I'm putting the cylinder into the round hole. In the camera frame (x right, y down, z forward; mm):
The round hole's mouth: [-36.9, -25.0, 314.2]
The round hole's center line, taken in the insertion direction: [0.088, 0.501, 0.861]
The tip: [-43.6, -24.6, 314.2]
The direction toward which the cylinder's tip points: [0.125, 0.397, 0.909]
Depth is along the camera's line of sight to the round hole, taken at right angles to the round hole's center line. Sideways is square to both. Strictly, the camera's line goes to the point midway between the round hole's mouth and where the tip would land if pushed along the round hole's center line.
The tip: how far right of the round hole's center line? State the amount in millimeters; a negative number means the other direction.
-6.3
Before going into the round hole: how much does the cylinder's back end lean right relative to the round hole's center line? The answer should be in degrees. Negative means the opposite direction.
-4
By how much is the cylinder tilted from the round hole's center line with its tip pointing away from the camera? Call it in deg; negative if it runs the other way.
5
